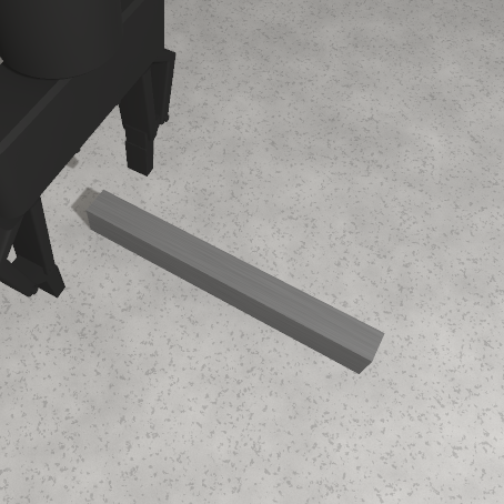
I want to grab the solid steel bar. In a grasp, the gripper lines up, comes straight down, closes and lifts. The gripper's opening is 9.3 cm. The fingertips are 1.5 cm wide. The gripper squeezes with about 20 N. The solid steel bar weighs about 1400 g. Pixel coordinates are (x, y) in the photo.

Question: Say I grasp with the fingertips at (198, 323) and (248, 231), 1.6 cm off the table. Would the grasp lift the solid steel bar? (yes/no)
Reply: yes
